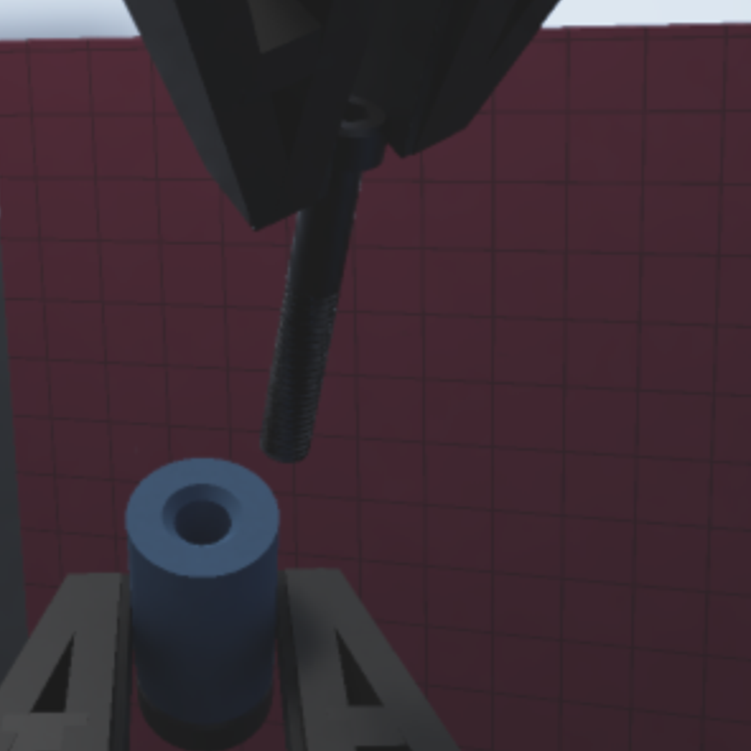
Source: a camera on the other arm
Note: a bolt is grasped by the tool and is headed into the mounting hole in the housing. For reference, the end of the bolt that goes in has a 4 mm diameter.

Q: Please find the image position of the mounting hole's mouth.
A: (202, 514)
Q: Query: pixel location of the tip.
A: (284, 447)
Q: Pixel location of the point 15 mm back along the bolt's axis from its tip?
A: (313, 282)
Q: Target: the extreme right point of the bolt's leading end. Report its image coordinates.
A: (310, 450)
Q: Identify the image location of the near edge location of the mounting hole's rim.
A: (201, 537)
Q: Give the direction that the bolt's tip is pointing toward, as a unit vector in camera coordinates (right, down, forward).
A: [-0.10, 0.88, 0.46]
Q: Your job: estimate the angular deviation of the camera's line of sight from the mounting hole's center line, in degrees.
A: 42
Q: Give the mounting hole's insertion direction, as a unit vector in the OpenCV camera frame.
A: [0.02, 0.85, 0.53]
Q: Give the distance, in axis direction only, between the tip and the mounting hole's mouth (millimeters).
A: 9.4
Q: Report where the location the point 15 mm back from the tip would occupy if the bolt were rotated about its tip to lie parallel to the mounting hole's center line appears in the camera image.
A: (289, 291)
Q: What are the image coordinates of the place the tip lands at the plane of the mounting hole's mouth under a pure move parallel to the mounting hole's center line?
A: (281, 531)
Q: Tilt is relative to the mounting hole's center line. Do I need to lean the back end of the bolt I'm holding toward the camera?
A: Yes.
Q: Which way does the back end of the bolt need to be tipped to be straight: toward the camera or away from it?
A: The back end needs to be tipped toward the camera.
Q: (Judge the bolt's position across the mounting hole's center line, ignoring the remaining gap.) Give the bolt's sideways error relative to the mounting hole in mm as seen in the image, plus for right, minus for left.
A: +6.4 mm
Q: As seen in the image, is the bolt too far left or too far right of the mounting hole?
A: Too far right
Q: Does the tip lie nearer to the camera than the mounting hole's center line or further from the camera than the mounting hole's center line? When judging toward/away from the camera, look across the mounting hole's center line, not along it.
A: nearer
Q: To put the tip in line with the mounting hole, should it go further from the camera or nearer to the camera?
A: further
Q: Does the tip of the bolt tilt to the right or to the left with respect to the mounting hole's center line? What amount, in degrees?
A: 7 deg left
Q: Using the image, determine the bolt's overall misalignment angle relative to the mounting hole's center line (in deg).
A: 8
